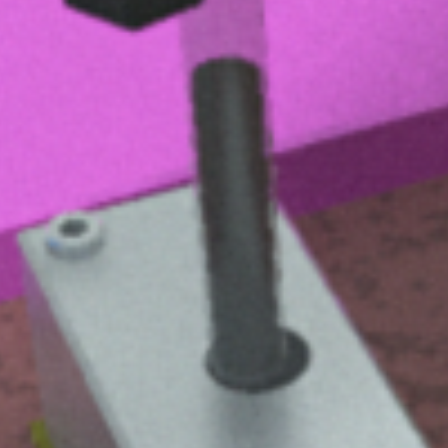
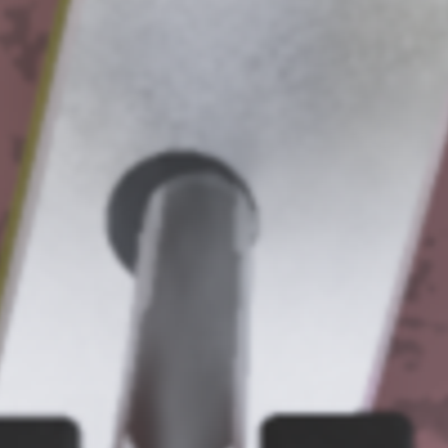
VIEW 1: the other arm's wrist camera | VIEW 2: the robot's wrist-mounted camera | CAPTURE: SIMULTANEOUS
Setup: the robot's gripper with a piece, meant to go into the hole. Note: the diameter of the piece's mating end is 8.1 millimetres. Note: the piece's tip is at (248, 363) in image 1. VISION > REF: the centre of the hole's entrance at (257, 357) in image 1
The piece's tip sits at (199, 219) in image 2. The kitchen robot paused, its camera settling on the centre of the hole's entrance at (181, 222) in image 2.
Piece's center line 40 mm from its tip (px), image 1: (222, 32)
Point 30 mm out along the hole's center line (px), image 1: (240, 117)
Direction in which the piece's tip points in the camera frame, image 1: [0.10, 0.69, 0.72]
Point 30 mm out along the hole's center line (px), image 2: (162, 389)
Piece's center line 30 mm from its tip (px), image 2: (184, 387)
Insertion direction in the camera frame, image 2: [-0.01, -0.28, 0.96]
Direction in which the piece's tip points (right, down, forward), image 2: [-0.01, -0.28, 0.96]
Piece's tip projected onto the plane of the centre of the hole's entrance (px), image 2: (199, 219)
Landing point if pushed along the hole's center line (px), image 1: (248, 364)
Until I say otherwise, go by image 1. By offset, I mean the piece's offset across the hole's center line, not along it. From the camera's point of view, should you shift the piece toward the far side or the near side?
The far side
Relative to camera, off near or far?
Near
